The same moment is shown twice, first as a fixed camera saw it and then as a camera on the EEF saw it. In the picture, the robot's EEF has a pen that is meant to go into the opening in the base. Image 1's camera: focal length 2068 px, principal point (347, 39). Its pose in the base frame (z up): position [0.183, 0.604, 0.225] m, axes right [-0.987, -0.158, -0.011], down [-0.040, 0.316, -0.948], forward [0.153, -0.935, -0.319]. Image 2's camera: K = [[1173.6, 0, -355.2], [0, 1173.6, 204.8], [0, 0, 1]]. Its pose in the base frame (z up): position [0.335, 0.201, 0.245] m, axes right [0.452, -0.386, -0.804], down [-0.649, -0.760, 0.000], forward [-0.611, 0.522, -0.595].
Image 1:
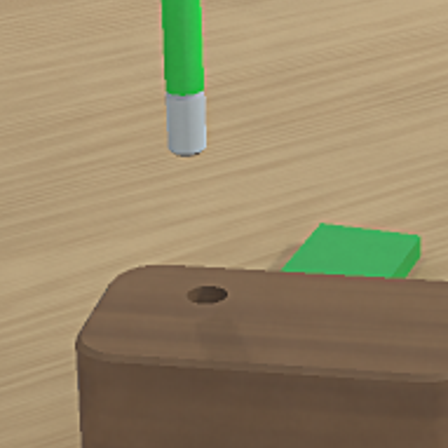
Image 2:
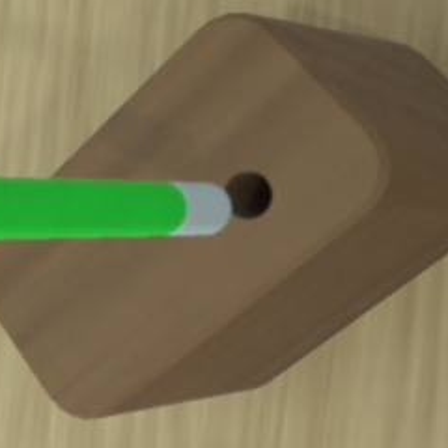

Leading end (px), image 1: (187, 151)
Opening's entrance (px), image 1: (206, 295)
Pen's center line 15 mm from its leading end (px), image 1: (184, 75)
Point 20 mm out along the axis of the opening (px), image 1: (203, 195)
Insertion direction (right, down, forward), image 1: [0.01, 0.95, 0.32]
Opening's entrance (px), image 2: (247, 195)
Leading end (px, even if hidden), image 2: (209, 208)
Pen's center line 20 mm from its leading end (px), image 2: (129, 208)
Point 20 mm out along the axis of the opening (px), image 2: (180, 194)
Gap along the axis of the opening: 25.9 mm
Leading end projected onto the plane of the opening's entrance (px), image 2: (296, 208)
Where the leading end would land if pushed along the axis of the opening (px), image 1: (192, 279)

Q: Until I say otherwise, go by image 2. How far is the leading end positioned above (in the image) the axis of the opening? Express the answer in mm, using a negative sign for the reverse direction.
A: -2.0

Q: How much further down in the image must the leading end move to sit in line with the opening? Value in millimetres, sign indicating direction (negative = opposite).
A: -2.0

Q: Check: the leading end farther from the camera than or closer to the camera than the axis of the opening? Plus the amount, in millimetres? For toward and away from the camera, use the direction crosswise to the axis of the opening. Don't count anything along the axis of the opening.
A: 7.5 mm closer

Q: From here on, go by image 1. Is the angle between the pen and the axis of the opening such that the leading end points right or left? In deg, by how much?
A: 0°
